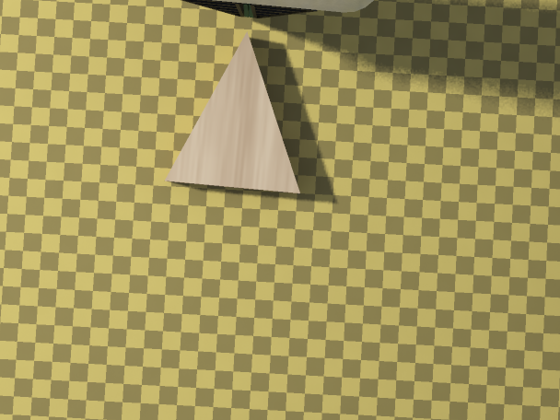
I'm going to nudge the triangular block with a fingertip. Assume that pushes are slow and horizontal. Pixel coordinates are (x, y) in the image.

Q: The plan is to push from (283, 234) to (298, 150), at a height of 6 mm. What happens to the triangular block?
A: It slides, and turns counterclockwise by about 35° (seen from above).
